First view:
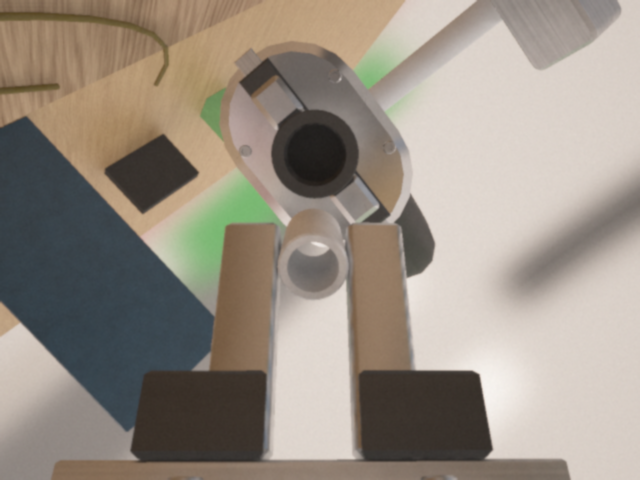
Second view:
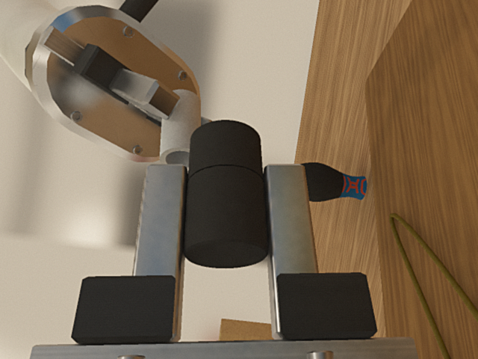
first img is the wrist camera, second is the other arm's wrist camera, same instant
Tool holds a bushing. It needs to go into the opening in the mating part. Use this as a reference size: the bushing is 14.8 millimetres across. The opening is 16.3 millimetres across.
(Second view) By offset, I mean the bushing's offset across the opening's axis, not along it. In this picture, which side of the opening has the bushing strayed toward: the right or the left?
It has strayed toward the left.
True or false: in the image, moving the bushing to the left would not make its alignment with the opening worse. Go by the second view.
False
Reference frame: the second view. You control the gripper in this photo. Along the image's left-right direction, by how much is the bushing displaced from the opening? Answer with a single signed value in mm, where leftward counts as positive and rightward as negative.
+15.0 mm
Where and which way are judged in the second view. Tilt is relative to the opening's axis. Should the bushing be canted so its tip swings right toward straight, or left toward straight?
Left
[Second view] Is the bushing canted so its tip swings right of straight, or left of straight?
Right
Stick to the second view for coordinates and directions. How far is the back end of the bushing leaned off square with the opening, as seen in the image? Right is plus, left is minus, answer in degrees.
-2°
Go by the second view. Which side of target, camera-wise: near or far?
Far.
